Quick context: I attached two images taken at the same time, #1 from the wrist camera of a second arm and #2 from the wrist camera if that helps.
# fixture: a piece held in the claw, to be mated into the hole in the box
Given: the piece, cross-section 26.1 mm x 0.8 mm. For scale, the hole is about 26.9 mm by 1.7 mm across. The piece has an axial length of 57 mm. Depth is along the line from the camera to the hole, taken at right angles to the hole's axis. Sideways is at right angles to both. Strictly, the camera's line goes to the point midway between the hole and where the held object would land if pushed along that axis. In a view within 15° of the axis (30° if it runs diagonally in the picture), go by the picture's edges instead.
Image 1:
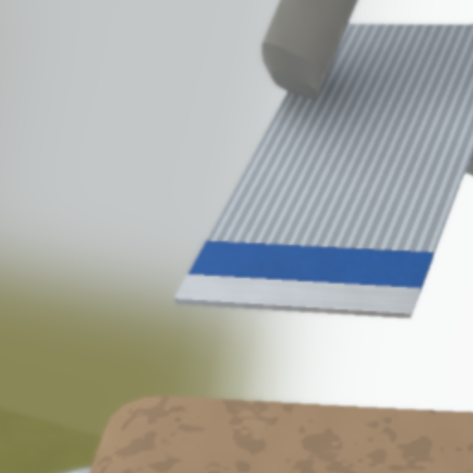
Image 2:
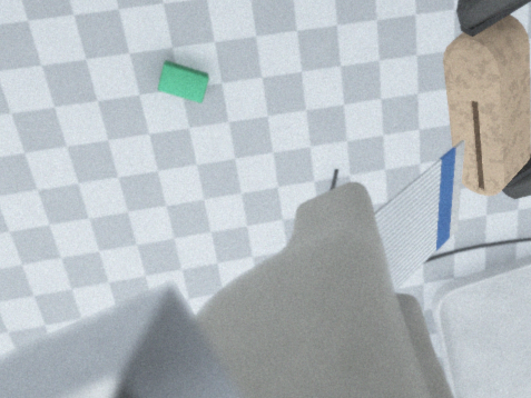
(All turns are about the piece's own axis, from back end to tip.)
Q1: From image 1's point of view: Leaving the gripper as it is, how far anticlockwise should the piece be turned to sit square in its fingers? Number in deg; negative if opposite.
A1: -28
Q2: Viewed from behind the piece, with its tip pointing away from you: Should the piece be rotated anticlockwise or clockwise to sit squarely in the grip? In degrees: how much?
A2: Anticlockwise, 28°
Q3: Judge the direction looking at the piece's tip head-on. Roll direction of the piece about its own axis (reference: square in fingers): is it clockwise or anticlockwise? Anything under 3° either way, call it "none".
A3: Anticlockwise
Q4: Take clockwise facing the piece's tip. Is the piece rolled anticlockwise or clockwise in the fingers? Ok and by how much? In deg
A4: Anticlockwise, 28°
